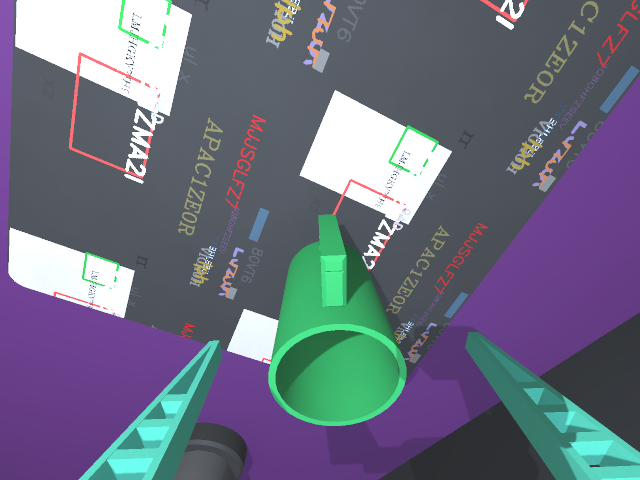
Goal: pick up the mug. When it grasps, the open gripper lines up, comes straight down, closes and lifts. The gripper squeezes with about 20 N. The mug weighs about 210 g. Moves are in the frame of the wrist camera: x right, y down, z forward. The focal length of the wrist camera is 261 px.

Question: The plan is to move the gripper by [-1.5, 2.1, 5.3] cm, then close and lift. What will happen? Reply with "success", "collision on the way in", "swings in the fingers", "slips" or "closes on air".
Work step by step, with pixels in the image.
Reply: Open fingertips: [229, 347] and [395, 341]
Their height above the table: 7.0 cm
Way in: clear.
The fingers overlap it by 3.3 cm from their tips.
Width at the pads: 6.7 cm
Once gripped, the pads press on it about 10° from head-on.
Weight: about 210 g
Center of mass: [330, 301], 1.4 cm horizontally from the middle of where it's gripped
The pads can hold that.
Answer: success

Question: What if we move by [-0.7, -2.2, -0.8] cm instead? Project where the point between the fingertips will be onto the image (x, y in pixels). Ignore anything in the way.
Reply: [327, 297]

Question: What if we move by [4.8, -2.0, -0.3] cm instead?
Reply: [461, 299]

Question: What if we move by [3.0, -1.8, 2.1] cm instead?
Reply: [400, 290]

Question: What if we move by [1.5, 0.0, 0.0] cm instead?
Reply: [379, 345]

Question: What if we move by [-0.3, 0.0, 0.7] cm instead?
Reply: [337, 337]

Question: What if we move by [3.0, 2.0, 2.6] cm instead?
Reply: [397, 363]

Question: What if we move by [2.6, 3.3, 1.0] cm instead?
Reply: [397, 406]

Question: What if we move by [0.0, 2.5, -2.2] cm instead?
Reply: [350, 444]
